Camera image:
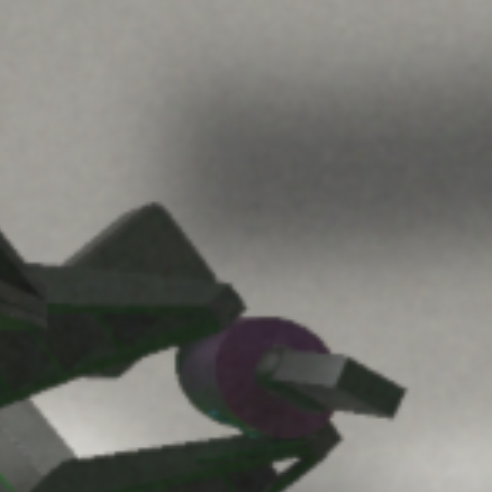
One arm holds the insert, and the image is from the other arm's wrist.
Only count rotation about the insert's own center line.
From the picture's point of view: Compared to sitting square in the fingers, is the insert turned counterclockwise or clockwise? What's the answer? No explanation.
Counterclockwise

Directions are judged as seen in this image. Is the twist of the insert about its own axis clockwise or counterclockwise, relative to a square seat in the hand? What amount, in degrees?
25 degrees counterclockwise

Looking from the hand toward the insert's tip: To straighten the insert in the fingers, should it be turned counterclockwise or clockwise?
Counterclockwise

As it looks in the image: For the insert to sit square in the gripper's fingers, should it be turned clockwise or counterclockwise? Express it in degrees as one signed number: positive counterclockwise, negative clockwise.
-25

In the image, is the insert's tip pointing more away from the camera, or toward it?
Toward
